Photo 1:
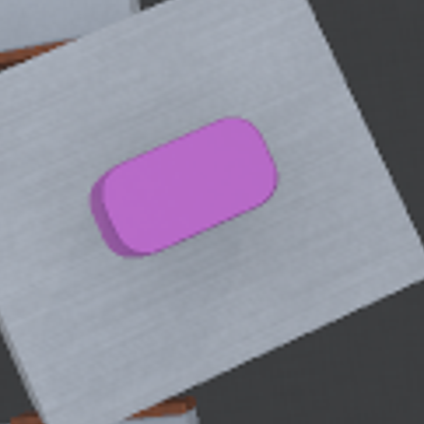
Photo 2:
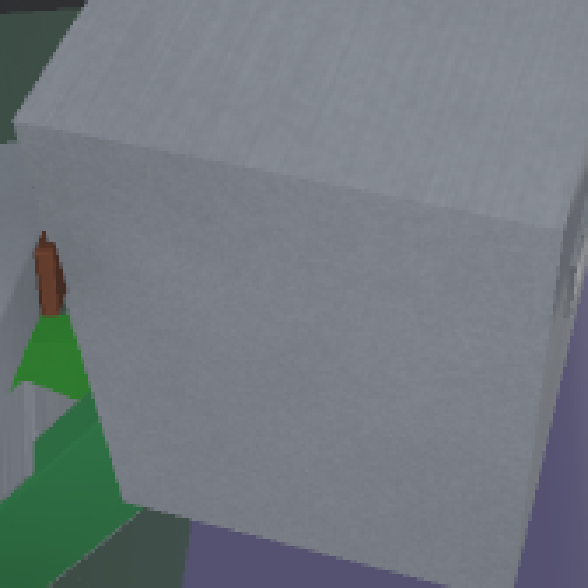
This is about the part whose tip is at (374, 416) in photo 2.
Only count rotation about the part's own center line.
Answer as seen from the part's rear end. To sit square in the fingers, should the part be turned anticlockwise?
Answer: yes
